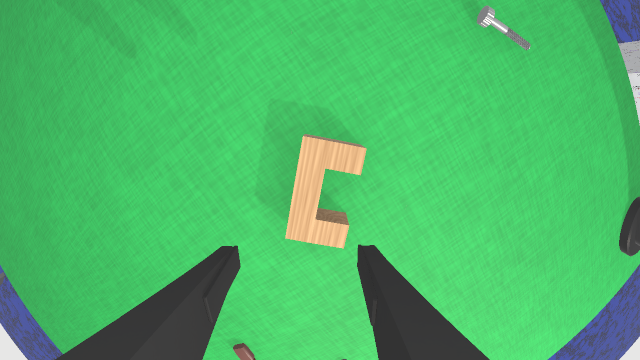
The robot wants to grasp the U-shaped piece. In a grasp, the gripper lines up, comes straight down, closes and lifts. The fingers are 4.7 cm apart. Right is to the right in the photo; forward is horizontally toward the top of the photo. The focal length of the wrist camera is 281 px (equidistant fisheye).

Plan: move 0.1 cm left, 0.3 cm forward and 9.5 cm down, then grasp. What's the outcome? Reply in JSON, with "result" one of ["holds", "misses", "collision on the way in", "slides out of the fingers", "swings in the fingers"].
{"result": "holds"}
